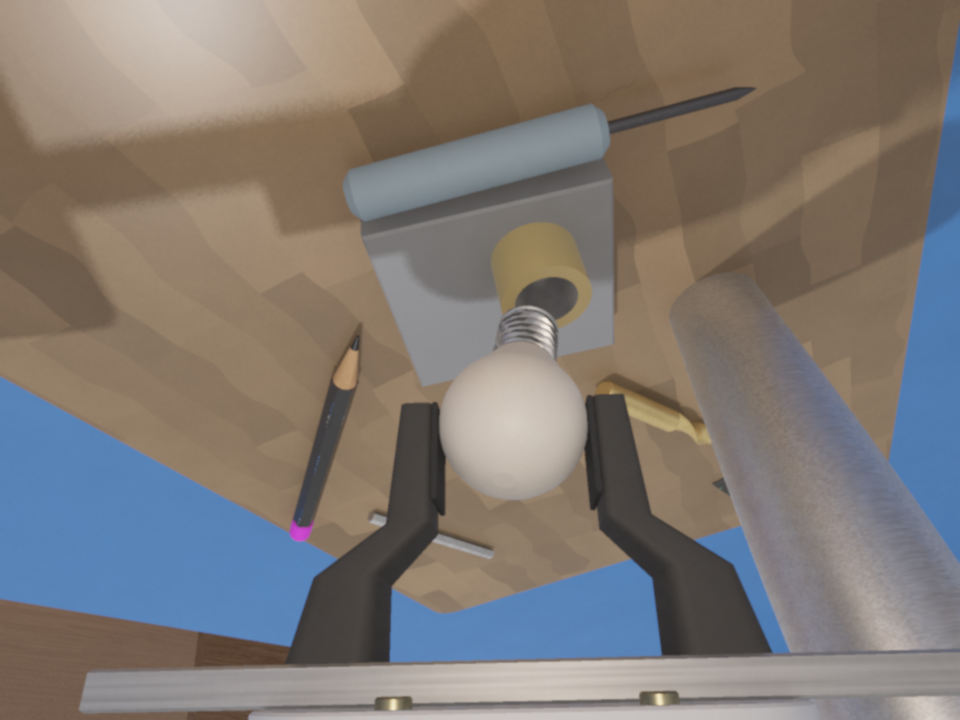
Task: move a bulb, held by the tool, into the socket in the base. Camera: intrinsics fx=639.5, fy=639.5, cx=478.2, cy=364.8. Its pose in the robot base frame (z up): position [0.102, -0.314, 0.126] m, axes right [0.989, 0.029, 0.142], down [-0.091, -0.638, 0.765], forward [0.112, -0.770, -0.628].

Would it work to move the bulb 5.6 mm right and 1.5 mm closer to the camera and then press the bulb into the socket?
No. Tilt the bulb's rear end 13.5 degrees right and 15.7 degrees farther from the camera, pivoting on its leading end. Then make that move, and slide it straight in.

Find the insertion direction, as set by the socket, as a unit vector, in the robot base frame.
[0.00, 0.00, -1.00]

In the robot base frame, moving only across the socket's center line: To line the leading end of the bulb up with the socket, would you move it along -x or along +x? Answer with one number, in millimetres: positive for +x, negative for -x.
5.0

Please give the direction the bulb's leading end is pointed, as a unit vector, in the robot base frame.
[0.30, -0.19, -0.94]

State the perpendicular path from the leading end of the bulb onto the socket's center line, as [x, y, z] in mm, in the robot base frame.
[5.0, 3.0, 0.0]

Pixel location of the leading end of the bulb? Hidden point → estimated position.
[528, 329]

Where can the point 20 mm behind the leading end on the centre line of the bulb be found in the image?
[519, 387]

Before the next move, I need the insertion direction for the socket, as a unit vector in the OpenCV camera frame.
[-0.14, -0.76, 0.63]

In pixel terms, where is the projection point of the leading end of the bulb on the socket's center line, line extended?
[551, 318]

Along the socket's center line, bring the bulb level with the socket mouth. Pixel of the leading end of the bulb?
[524, 312]
